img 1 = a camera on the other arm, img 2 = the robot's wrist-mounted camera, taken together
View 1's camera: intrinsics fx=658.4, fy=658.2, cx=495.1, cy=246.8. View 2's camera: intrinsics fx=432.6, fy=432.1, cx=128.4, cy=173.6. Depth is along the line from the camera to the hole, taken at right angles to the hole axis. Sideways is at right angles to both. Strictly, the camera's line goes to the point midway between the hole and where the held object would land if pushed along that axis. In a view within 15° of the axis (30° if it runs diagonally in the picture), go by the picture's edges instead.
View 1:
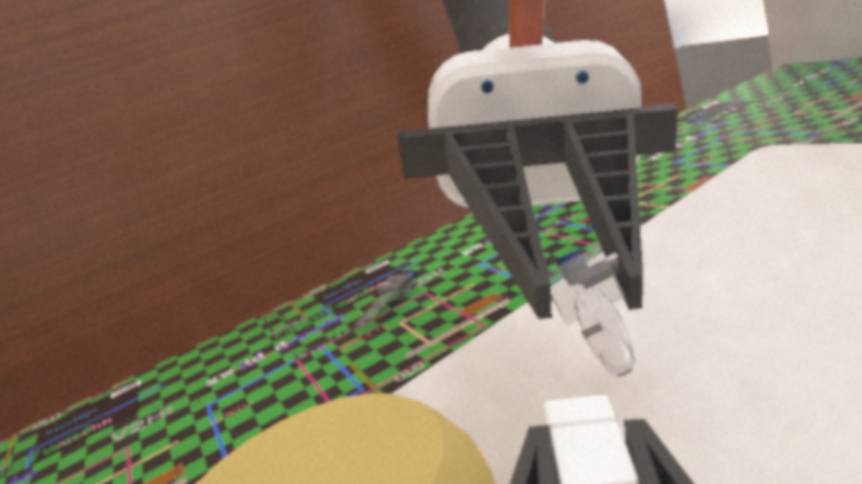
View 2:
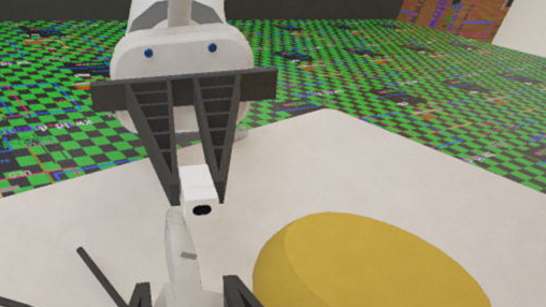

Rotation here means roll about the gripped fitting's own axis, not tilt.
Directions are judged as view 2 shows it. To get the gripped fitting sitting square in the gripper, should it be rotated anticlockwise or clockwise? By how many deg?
22 degrees anticlockwise
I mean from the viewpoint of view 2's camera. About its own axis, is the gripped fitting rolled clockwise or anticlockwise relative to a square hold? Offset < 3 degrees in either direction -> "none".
clockwise
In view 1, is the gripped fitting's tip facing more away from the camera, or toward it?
toward
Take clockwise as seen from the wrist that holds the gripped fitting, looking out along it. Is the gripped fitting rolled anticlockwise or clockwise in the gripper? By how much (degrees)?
22 degrees clockwise
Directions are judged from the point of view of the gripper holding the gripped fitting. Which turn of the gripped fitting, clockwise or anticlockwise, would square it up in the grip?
anticlockwise
